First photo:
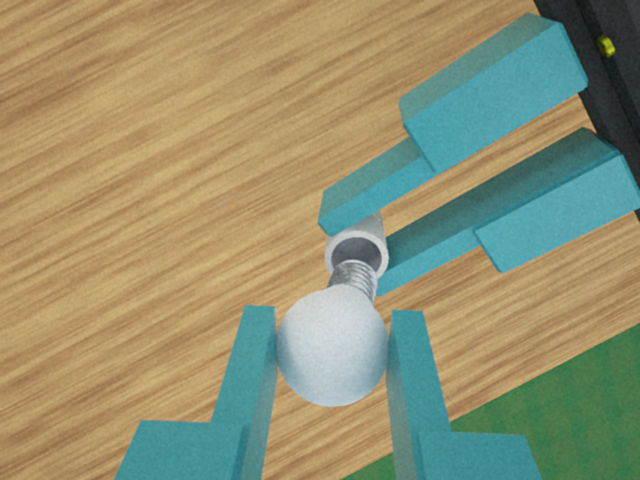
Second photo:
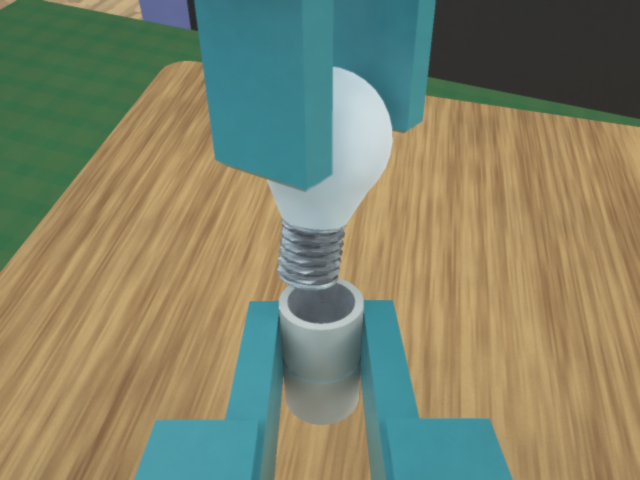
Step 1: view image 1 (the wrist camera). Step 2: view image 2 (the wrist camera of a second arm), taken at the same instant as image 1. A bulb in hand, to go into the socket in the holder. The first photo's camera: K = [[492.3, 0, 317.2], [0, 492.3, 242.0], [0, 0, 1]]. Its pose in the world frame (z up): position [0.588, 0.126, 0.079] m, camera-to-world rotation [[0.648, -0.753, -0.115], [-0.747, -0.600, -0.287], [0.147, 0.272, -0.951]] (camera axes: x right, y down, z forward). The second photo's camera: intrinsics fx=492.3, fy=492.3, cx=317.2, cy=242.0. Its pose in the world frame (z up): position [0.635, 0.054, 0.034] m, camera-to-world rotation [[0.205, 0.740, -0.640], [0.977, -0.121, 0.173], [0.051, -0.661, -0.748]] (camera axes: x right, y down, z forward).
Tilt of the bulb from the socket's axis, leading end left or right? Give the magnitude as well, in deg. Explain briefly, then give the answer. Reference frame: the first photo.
Leading end at [355, 278]
30 mm back along its center line: [332, 345]
If it were straight, that would be at [358, 346]
The difference has a component of 25.4 px left
At about 4.17 px/mm, that's 25.4 / 4.17 = 6.1 mm
Its rear end leans asin(6.1 / 30) = 12° that way, so its leading end points right
Answer: right, 12°
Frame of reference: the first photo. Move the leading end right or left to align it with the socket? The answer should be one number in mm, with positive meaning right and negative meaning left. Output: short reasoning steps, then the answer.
Leading end at [355, 278], socket at [356, 259]
Gap along the axis ≈ 4.9 mm
Pushed straight in, it lands at [354, 270]
Its miss has a component of 2.1 px left
Scale that way ≈ 3.35 px/mm
Offset = 2.1 / 3.35 = 0.6 mm
Answer: 0.6
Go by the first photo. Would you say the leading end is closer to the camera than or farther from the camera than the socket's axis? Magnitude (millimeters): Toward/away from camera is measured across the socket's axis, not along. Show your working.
The first photo: leading end at [355, 278], socket at [356, 259]
The second photo: leading end at [308, 276], socket at [321, 300]
Let g be the gap along the axis, d the offset away from the first photo's camera, and s the offset to the right in the first photo
s ≈ -0.6 mm
In the first photo it looks 5.7 mm out along the axis: 0.51 g + 0.86 d = 5.7
In the second photo it looks 5.4 mm out along the axis: 0.78 g + 0.33 d - 0.54 s = 5.4
Solving: g = 4.9 mm, d = 3.7 mm
Answer: farther, 3.7 mm
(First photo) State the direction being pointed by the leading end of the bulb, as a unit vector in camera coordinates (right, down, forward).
[0.25, -0.47, 0.85]
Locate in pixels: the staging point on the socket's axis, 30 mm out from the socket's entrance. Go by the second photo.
[320, 177]
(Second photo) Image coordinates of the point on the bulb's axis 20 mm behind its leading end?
[317, 190]
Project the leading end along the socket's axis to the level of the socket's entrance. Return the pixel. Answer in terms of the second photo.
[308, 293]
